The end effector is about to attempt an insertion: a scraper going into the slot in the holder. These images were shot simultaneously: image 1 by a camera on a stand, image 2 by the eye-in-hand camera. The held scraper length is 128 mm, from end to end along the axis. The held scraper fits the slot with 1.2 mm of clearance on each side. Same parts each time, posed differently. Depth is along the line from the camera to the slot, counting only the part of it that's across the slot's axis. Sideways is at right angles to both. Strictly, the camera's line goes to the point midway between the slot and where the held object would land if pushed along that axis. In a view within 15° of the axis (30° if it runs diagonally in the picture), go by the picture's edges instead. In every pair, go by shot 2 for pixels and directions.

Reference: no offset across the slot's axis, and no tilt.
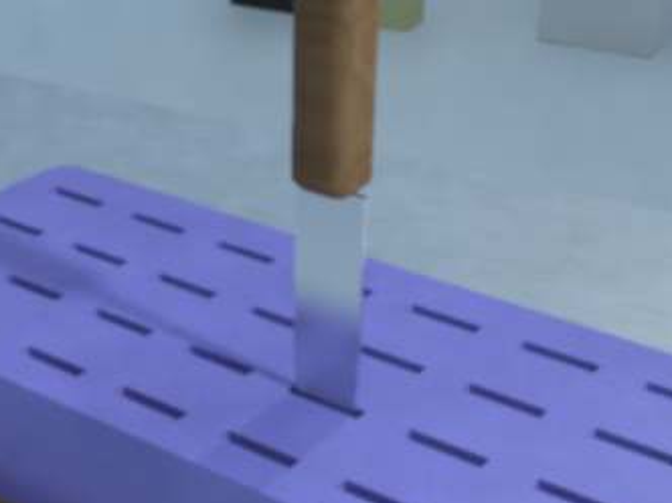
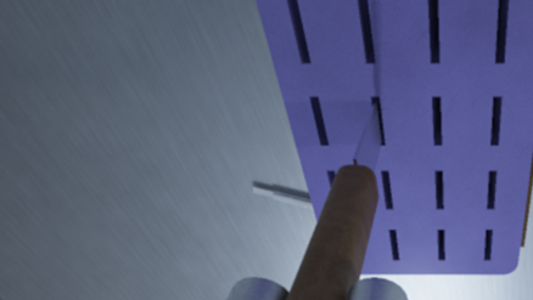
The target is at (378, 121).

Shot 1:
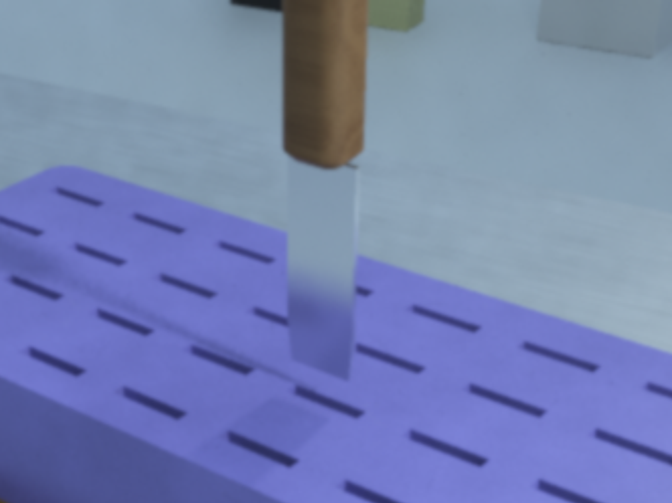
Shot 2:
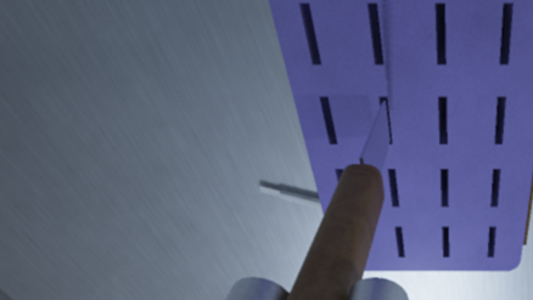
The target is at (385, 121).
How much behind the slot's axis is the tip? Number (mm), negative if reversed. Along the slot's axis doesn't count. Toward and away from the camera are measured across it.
-2.9
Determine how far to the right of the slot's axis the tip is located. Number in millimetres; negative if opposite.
0.4
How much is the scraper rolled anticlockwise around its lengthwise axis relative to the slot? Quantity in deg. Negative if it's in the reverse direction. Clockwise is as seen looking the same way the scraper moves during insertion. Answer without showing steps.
0
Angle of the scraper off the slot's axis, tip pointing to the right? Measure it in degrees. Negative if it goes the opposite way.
1
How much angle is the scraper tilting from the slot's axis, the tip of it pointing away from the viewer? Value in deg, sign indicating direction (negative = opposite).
-1

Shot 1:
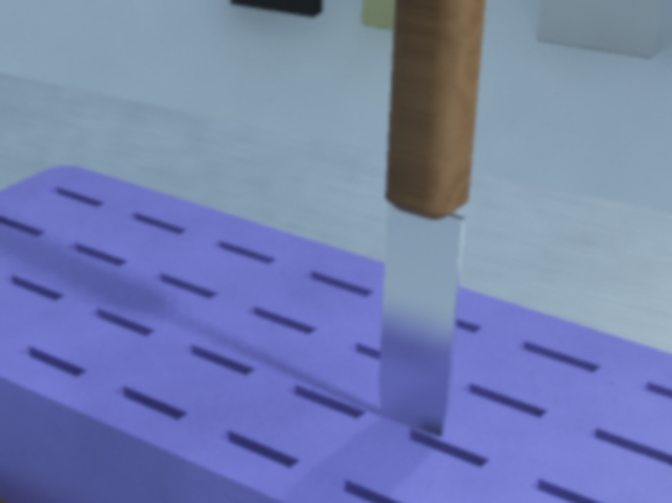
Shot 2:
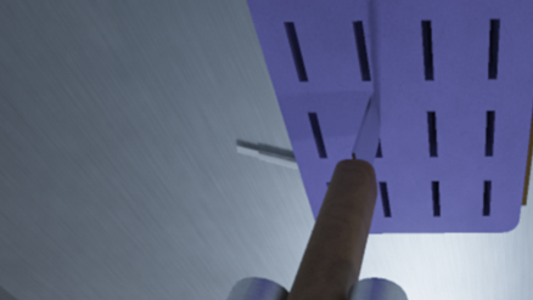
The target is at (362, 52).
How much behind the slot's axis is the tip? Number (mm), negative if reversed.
16.8
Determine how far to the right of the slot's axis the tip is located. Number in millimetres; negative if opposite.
11.7
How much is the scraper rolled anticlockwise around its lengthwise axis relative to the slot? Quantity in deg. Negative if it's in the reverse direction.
-1
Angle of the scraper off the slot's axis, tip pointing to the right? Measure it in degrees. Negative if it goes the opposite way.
0
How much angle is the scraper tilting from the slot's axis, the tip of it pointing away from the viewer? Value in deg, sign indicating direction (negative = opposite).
0

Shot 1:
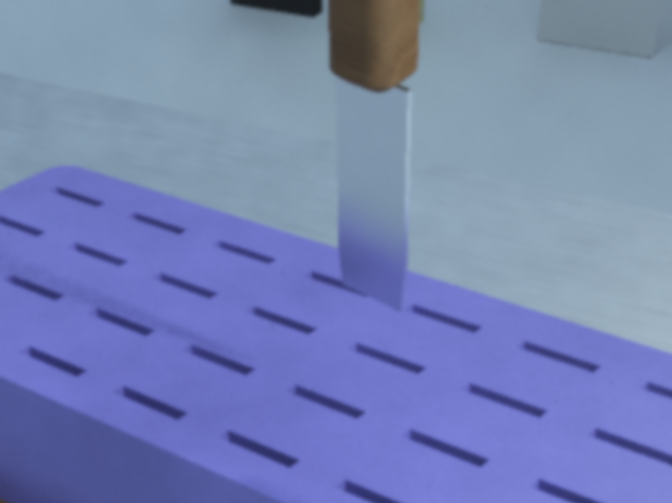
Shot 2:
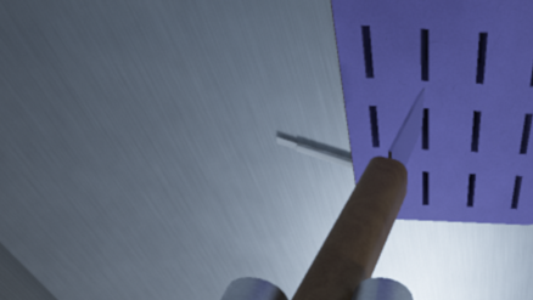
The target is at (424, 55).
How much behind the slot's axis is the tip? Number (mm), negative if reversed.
10.1
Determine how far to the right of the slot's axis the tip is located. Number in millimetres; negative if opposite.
2.3
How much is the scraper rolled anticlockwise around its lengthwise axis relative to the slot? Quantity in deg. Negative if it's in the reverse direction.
-5
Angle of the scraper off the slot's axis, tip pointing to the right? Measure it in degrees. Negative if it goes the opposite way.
8
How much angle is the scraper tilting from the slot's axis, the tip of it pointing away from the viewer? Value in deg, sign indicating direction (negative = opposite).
-5

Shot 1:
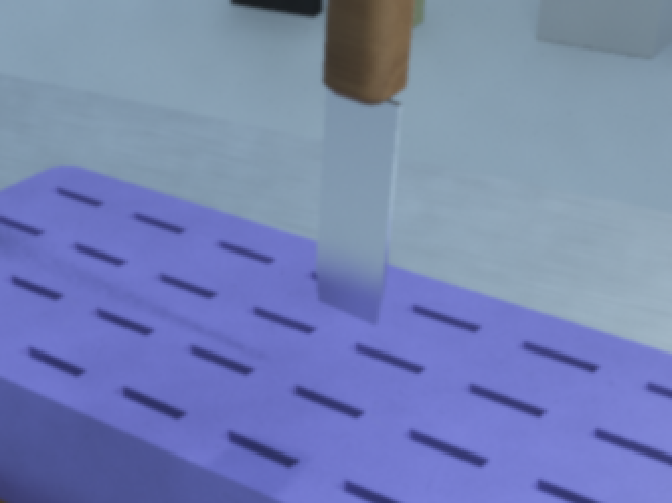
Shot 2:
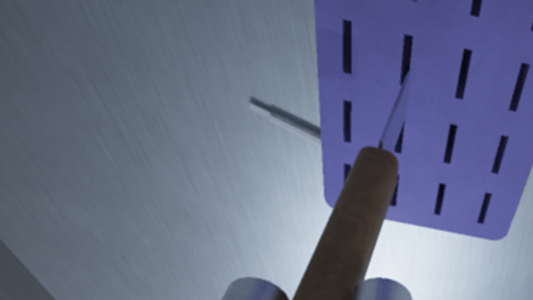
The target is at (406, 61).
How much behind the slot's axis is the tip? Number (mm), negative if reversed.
1.2
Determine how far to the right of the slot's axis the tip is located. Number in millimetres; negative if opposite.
4.3
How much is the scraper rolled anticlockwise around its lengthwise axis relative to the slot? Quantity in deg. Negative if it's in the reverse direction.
-1
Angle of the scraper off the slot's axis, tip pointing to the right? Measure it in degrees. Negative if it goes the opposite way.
2
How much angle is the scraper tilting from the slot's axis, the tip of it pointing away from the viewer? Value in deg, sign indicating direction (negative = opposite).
-5
